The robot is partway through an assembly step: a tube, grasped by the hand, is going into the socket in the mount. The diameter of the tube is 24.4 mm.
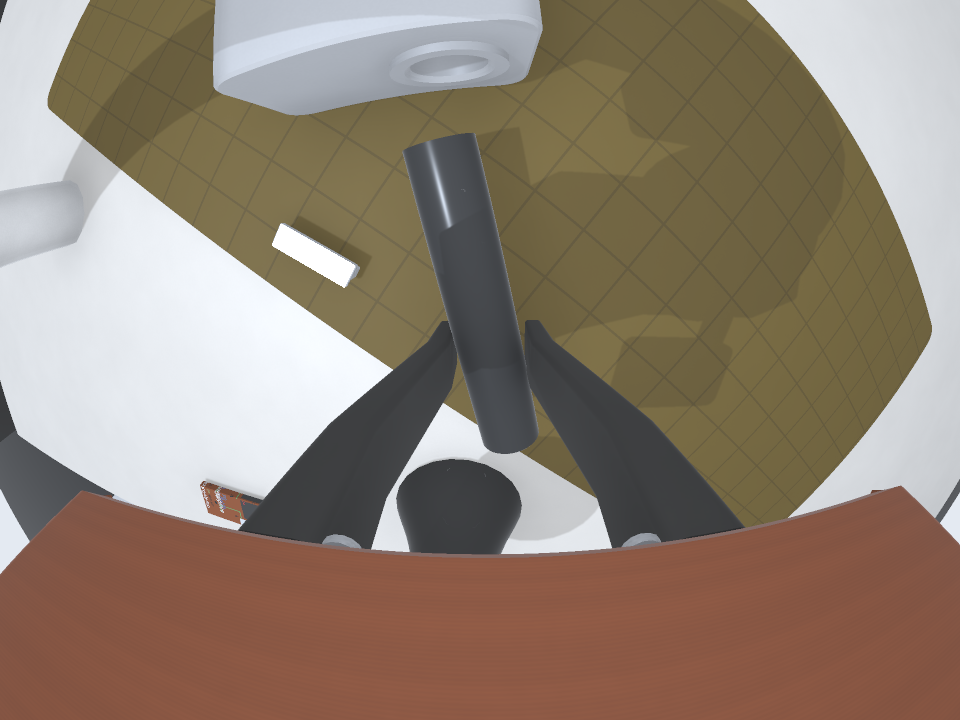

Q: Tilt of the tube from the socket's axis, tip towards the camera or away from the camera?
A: Towards
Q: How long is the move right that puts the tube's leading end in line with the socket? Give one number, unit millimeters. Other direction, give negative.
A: +5.6
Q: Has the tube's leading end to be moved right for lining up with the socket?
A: Yes
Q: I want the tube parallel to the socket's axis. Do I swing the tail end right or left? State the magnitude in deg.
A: 9° left
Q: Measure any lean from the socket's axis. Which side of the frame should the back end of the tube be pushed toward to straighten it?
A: Left
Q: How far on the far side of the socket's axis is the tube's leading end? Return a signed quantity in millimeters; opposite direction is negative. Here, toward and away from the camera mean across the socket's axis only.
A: +1.2
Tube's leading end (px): [438, 142]
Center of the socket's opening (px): [449, 70]
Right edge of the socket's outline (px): [488, 67]
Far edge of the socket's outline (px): [449, 80]
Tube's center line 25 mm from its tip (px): [456, 213]
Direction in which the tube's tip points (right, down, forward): [-0.22, -0.87, -0.44]
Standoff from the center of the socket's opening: 25.0 mm
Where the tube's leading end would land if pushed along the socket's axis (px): [432, 72]
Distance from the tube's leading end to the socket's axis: 5.7 mm
